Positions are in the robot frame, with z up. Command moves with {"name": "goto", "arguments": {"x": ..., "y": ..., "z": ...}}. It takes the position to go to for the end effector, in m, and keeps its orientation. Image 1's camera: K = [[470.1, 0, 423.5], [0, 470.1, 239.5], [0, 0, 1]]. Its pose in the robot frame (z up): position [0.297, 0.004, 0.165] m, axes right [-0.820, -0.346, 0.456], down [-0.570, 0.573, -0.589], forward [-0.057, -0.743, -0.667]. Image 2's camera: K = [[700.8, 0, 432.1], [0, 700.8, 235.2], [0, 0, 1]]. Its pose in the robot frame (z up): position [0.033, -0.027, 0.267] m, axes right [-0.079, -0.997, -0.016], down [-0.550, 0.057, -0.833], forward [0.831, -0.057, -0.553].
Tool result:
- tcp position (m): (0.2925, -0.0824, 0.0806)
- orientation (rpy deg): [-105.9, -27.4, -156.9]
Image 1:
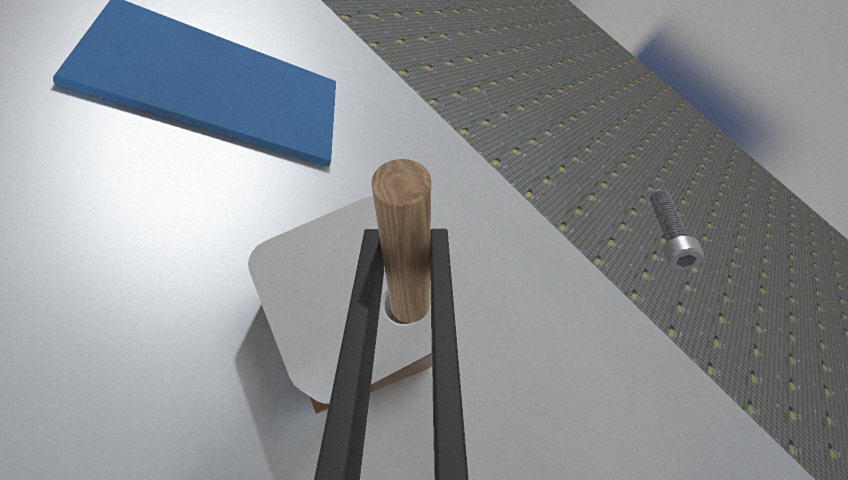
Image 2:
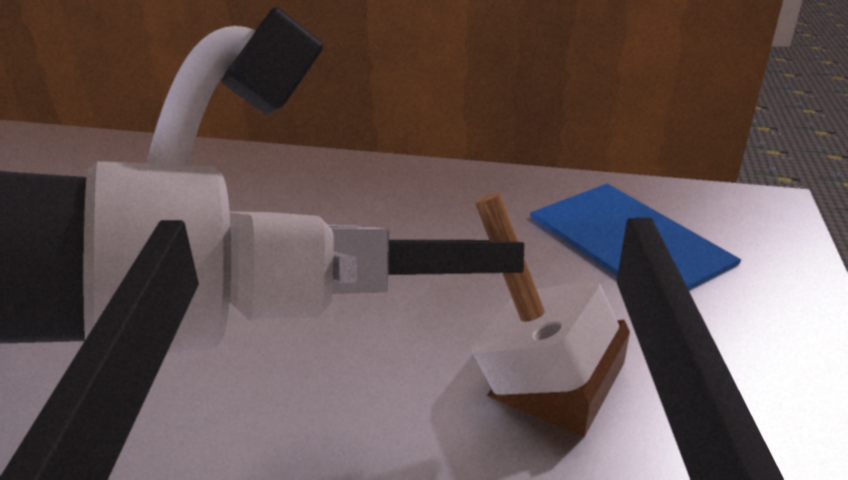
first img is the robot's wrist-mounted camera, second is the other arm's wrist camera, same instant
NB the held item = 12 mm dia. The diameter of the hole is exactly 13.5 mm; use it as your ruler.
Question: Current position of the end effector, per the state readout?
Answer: (0.2925, -0.0824, 0.0806)
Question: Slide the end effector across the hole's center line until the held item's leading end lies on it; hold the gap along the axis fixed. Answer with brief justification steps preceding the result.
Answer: Now at (0.2925, -0.0824, 0.0806)
Move by (0.0039, -0.0027, -0.0001)
x: 0.2925 + 0.0039 = 0.2964
y: -0.0824 - 0.0027 = -0.0851
z: 0.0806 - 0.0001 = 0.0805
So: {"name": "goto", "arguments": {"x": 0.2964, "y": -0.0851, "z": 0.0805}}
